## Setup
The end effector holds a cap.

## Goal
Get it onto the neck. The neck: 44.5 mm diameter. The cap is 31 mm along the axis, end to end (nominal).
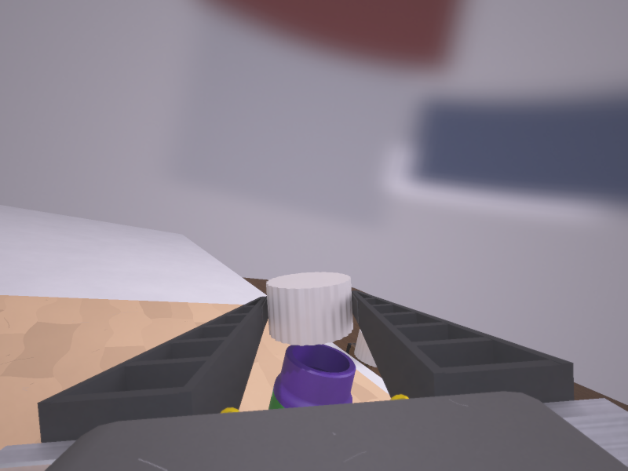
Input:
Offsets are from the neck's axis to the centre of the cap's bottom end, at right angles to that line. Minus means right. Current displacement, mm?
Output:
9.8 mm
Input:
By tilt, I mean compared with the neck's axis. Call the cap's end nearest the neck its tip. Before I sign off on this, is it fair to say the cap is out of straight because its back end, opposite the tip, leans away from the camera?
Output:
No
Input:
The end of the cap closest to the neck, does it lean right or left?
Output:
It leans right.
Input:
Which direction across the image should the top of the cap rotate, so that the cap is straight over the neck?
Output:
Right
